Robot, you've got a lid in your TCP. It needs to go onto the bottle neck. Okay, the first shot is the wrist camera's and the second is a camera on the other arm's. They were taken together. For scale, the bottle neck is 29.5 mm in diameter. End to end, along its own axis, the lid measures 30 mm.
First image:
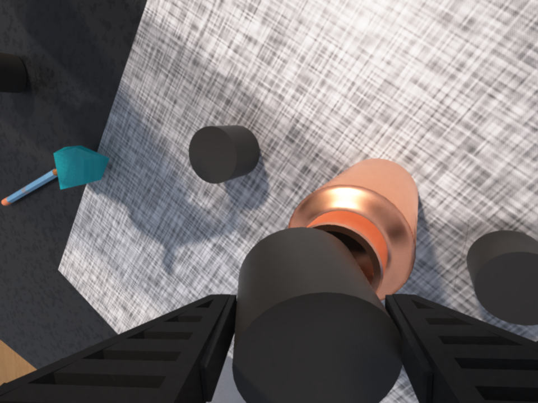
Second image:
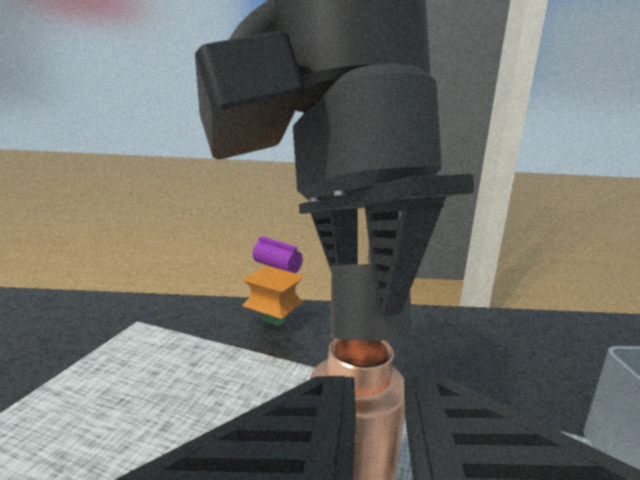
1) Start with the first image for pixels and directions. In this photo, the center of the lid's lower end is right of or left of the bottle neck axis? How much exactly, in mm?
left, 7.6 mm
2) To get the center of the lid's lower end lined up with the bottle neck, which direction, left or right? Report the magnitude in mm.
right, 7.6 mm
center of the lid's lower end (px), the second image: (370, 337)
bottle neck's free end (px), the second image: (361, 349)
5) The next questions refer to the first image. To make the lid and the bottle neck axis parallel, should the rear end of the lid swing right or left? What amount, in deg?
left, 28 degrees
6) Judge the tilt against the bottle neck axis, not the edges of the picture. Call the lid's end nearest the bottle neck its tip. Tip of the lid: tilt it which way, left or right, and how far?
28° to the right
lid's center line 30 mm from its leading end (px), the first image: (318, 364)
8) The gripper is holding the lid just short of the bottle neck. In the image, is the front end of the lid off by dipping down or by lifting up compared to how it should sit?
up
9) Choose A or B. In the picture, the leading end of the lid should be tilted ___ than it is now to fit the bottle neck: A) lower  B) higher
A
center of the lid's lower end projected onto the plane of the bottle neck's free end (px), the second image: (368, 358)
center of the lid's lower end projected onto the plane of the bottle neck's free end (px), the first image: (309, 266)
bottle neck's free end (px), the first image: (332, 268)
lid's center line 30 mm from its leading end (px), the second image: (370, 268)
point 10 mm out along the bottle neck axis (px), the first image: (324, 282)
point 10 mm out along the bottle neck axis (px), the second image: (362, 330)
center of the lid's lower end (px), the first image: (298, 281)
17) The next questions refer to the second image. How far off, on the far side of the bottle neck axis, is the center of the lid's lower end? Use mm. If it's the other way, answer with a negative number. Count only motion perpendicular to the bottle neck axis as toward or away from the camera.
-6.6
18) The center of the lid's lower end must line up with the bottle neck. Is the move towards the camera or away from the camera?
away
